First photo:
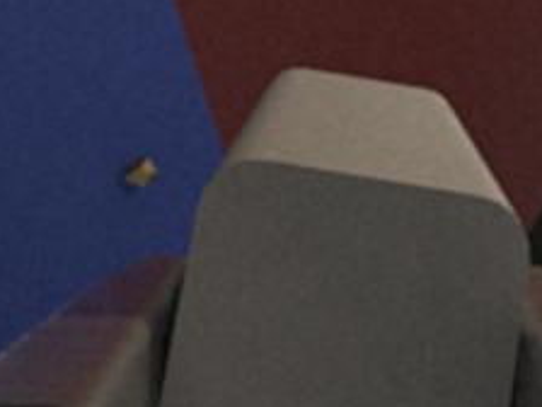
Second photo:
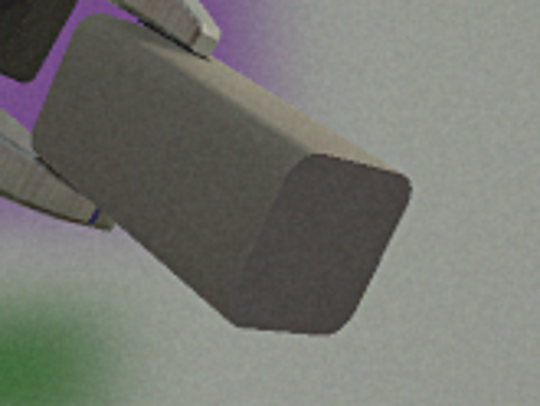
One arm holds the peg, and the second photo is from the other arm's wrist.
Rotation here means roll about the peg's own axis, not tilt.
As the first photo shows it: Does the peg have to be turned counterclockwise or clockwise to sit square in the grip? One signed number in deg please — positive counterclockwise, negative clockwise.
8

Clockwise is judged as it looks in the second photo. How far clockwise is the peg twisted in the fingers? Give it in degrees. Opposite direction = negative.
-8

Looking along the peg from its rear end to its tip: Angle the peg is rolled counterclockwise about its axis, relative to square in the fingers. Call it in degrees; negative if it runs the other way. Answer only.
-8
